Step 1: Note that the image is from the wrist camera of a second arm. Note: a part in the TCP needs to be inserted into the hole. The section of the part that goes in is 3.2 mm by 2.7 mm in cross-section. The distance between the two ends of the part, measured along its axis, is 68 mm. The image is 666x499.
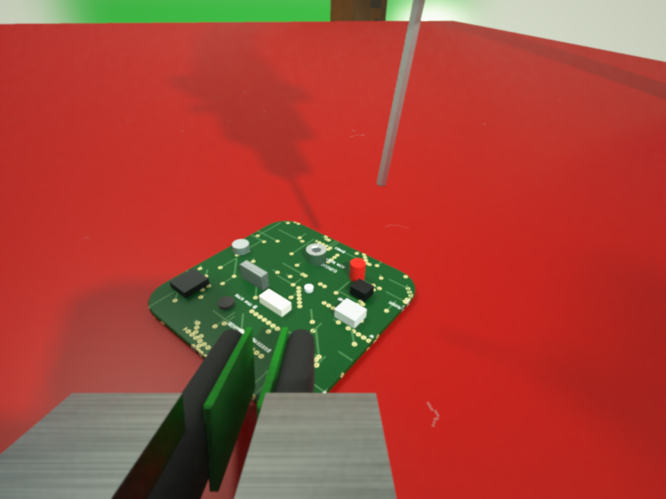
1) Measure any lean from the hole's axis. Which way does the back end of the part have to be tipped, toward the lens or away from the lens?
Toward the lens
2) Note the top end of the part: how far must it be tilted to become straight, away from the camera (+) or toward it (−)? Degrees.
-7.2°
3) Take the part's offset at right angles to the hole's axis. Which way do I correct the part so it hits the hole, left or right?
left
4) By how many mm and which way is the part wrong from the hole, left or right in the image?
20 mm right
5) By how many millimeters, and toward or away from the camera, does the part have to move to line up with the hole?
14 mm away from the camera.
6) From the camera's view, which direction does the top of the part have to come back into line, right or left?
Left
